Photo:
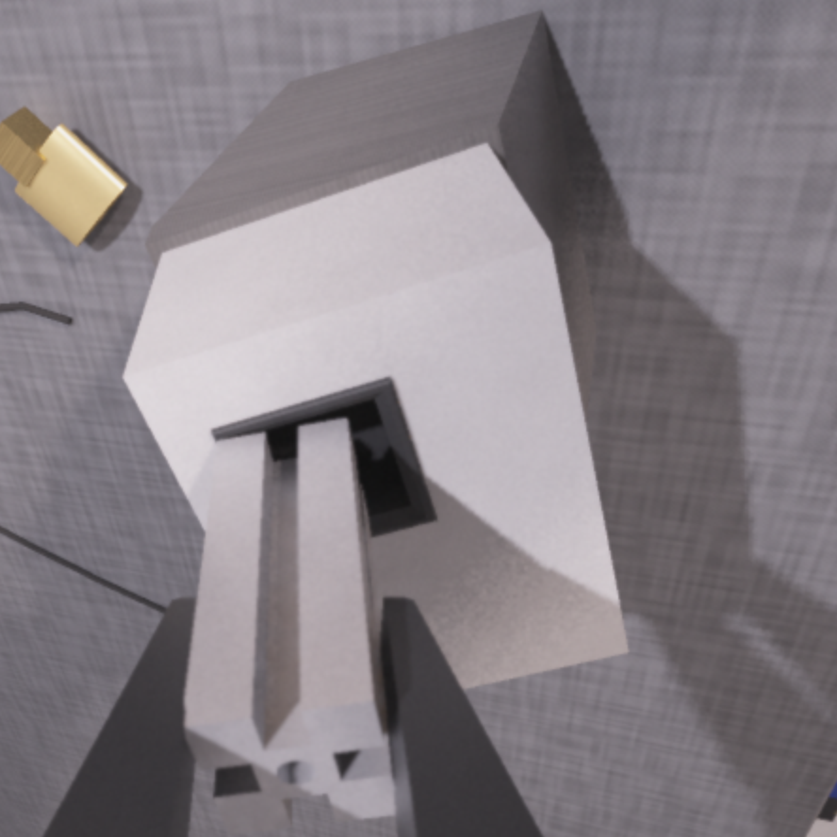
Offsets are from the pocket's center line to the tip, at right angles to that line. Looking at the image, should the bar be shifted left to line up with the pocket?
No
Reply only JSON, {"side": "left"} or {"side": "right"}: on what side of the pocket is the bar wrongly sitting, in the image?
{"side": "left"}
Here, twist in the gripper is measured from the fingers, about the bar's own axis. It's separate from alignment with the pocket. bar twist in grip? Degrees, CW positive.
-12.1°
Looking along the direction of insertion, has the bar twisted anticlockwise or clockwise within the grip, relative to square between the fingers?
anticlockwise
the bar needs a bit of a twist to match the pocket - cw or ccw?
ccw
